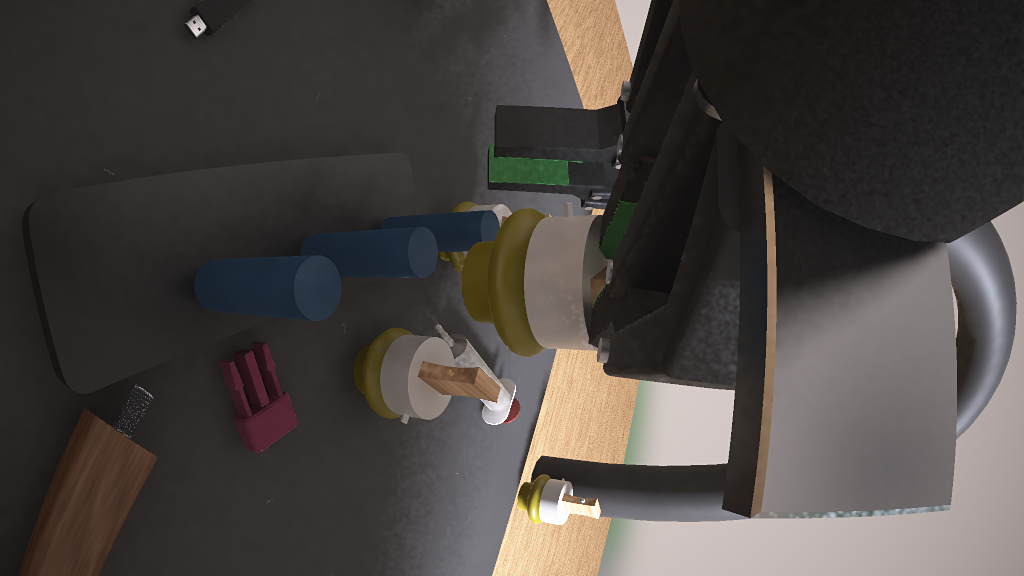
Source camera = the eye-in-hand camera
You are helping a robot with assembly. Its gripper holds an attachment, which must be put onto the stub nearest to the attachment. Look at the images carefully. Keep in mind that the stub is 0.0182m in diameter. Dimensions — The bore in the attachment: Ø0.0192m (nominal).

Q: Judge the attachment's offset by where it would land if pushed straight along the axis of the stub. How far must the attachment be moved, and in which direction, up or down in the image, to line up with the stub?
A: 10 mm up
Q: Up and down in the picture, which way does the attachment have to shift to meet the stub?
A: Up
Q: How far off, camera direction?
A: 3 mm too close to the camera.
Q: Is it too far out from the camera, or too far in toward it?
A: Too far in toward the camera, 3 mm.
